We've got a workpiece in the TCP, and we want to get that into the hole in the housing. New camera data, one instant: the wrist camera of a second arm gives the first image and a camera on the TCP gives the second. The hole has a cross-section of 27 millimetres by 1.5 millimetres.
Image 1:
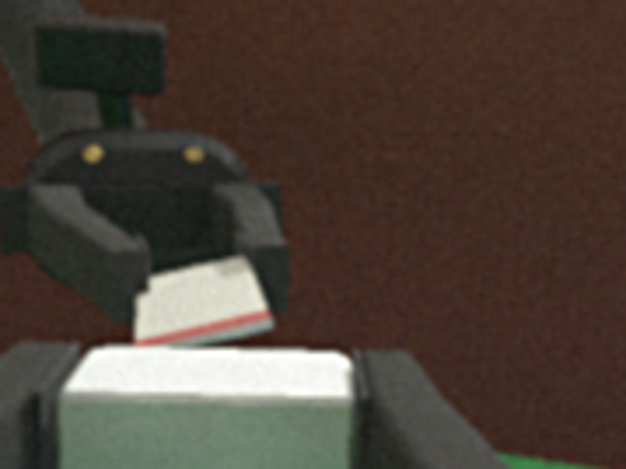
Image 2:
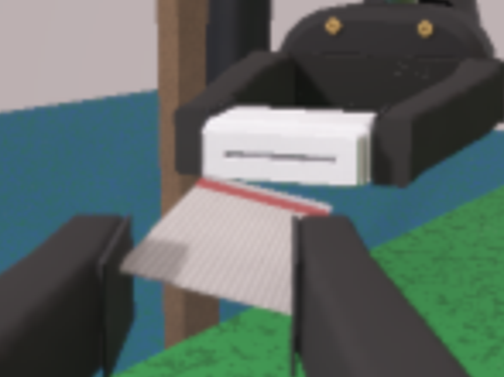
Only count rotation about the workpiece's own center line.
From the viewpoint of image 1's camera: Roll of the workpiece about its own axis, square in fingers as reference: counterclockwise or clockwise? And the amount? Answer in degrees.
13° counterclockwise
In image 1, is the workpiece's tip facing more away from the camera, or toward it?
Toward
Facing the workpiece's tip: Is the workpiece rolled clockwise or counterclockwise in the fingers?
Counterclockwise
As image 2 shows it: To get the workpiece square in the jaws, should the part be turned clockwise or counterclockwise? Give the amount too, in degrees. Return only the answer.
13° counterclockwise
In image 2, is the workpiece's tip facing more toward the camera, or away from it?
Away
